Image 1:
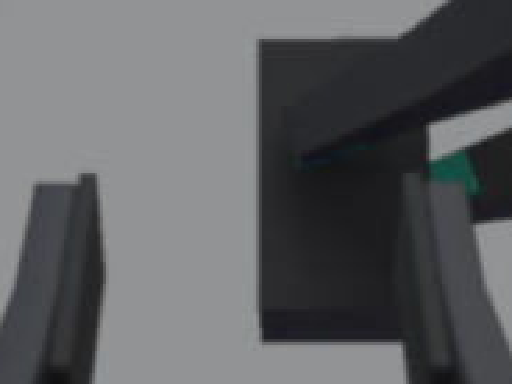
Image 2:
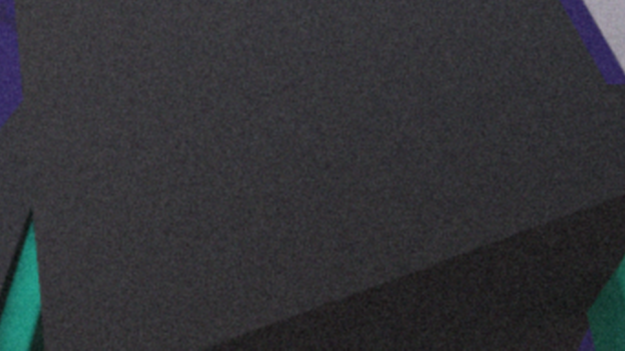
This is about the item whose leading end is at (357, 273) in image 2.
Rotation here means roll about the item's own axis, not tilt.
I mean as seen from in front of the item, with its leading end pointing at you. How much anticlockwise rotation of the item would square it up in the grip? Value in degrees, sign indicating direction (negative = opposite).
+17
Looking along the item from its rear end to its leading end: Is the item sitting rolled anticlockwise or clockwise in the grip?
Anticlockwise
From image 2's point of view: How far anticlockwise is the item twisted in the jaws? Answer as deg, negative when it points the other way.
+17
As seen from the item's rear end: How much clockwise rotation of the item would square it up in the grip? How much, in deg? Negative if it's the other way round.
+17
